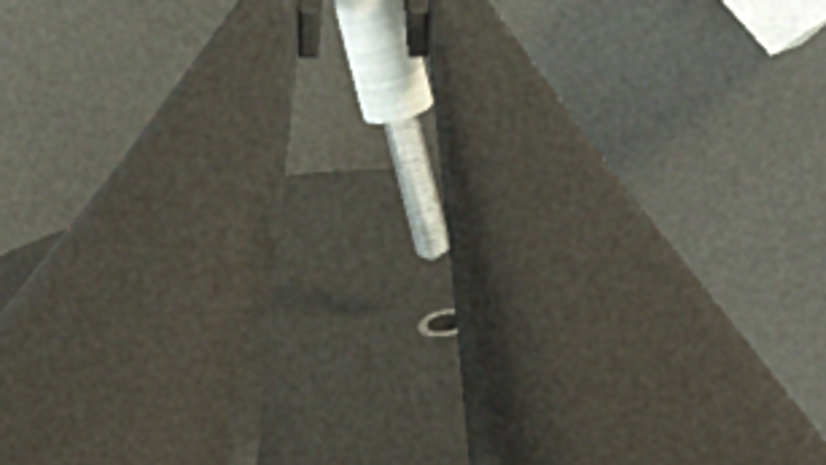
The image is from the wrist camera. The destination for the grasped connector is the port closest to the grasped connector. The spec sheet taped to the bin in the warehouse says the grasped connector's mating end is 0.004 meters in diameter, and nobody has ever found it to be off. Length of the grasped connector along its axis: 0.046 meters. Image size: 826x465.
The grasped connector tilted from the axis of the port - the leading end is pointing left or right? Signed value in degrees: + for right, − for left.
2.9
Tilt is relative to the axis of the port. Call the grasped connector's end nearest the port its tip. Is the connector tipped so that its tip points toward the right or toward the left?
Its tip points toward the right.
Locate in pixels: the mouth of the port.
(446, 322)
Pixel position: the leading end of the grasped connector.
(434, 253)
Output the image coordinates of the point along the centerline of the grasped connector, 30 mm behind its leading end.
(372, 9)
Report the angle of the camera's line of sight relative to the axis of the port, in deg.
63.8°
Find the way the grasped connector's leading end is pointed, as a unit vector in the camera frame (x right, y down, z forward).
[0.24, 0.95, 0.20]
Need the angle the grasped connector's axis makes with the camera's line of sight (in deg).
66.8°
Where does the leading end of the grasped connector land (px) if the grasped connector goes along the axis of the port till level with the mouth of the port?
(448, 322)
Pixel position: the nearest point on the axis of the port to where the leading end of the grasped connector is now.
(432, 254)
